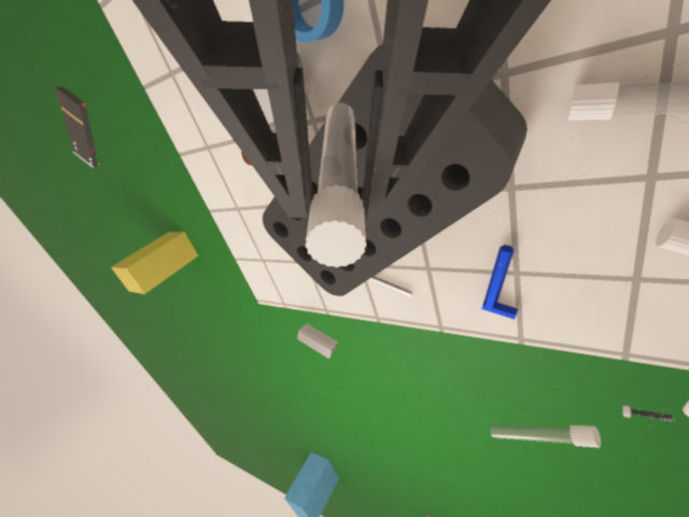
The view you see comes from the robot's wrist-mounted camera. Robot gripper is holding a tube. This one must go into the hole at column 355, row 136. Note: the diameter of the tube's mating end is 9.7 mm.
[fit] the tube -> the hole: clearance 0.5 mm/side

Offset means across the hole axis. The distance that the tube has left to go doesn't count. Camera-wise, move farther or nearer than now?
Farther
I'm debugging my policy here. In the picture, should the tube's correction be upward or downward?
Downward
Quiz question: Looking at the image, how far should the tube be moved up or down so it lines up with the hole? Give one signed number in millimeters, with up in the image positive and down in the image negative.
-9.1 mm
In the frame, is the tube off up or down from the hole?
up
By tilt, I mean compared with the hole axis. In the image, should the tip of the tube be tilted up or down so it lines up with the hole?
down
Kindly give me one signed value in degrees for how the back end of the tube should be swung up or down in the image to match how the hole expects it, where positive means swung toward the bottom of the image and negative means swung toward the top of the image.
-19°
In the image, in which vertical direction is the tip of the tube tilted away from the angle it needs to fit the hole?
Up
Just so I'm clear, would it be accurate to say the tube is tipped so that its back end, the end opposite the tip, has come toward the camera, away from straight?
Yes
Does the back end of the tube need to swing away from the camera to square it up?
Yes
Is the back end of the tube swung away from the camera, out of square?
No
